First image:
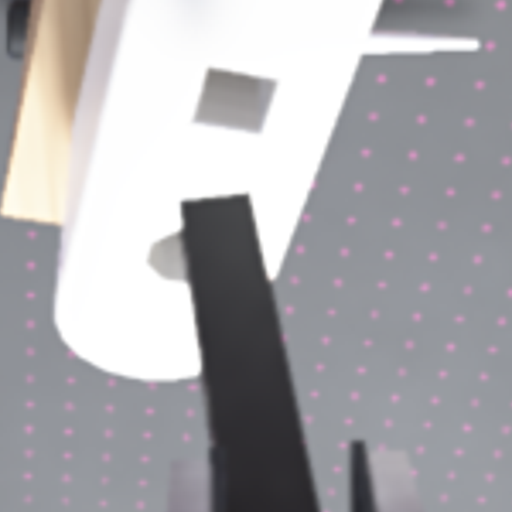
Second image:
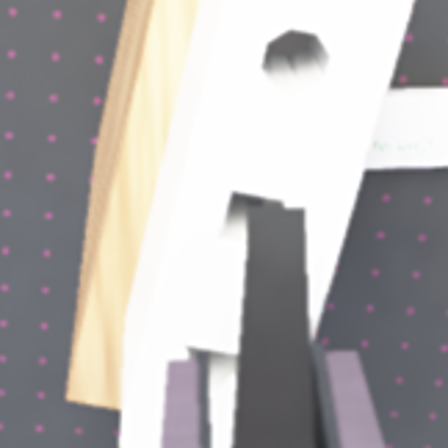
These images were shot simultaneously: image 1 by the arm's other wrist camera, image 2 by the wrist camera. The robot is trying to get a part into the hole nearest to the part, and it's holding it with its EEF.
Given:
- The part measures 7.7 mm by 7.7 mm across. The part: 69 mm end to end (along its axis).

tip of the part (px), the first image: (215, 221)
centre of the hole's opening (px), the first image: (234, 101)
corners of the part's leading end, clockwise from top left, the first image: (176, 197), (251, 189), (253, 243), (180, 251)
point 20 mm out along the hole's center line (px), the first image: (239, 233)
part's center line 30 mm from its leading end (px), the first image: (258, 458)
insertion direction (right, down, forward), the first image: [0.01, -0.64, 0.77]
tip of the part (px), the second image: (278, 232)
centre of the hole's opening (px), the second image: (252, 221)
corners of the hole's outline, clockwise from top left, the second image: (231, 191), (286, 202), (273, 251), (219, 241)
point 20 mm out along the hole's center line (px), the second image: (265, 291)
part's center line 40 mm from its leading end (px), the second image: (274, 420)
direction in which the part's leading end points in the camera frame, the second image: [0.10, -0.33, 0.94]
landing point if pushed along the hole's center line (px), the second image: (268, 190)
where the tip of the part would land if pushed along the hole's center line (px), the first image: (214, 136)
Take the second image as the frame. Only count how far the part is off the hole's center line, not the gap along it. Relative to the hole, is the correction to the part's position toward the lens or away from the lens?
Away from the lens
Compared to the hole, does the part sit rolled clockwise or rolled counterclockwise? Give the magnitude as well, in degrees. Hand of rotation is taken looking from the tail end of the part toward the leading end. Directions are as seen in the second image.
counterclockwise, 16 degrees
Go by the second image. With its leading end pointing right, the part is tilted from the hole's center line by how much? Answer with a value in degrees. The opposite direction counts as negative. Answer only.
6
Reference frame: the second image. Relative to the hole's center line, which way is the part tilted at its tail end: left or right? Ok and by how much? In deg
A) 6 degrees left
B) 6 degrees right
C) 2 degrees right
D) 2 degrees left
A
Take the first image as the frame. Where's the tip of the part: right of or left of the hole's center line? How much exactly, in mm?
left, 2.4 mm
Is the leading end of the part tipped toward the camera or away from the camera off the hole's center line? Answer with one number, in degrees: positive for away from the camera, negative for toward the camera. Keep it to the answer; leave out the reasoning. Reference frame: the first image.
1
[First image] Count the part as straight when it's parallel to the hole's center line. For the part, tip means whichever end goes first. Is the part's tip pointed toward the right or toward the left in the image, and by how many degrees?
Toward the left, 6°
